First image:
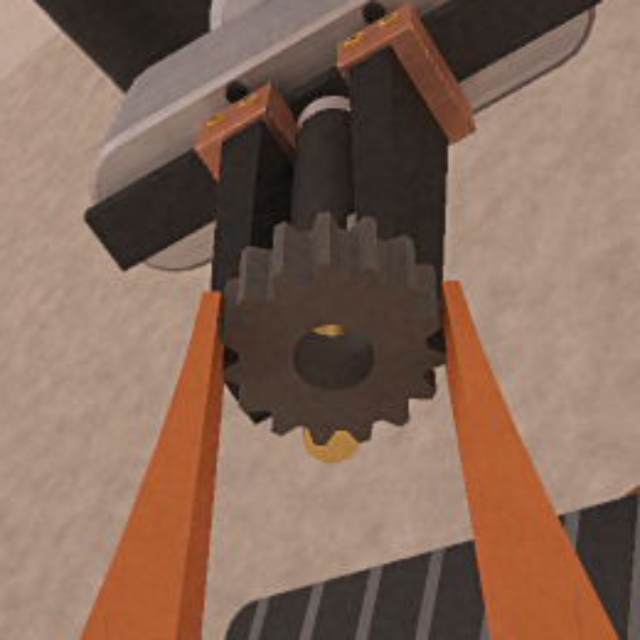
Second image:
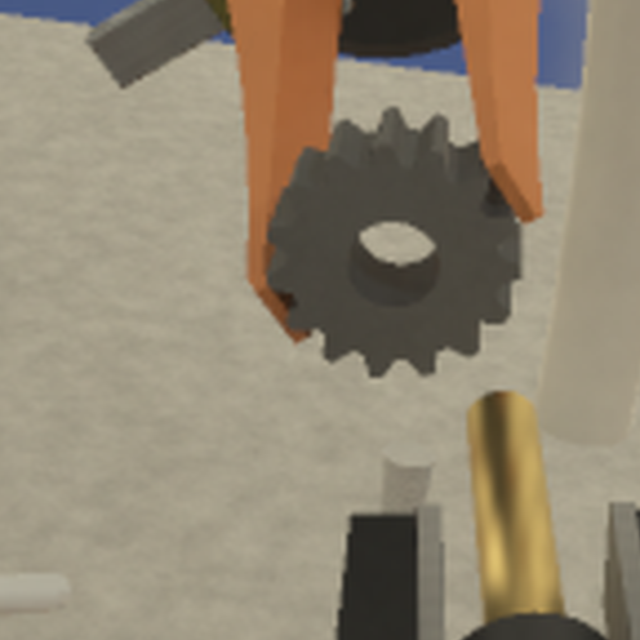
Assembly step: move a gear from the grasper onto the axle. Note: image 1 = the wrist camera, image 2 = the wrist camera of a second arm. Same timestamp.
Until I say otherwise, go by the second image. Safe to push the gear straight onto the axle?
No. Tilt the gear's rear end 4° left and 8° towards the camera, pivoting on its leading end. Move the gear 10.1 mm right and 18.3 mm away from the camera. Then slide it straight on.
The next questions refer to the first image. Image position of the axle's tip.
(332, 437)
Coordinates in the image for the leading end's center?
(333, 304)
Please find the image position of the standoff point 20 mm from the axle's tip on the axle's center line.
(331, 526)
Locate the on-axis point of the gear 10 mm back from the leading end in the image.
(333, 353)
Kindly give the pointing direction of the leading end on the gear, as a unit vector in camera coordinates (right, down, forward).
[-0.07, -0.53, 0.85]
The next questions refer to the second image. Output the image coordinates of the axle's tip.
(501, 419)
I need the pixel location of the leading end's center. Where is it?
(393, 265)
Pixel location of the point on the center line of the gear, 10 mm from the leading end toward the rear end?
(399, 227)
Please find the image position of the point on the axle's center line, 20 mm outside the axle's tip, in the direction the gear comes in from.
(489, 313)
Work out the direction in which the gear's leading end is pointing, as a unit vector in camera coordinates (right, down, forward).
[-0.04, 0.43, -0.90]
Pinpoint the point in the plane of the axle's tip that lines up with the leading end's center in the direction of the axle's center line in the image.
(393, 283)
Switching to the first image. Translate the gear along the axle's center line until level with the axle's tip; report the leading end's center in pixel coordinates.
(333, 292)
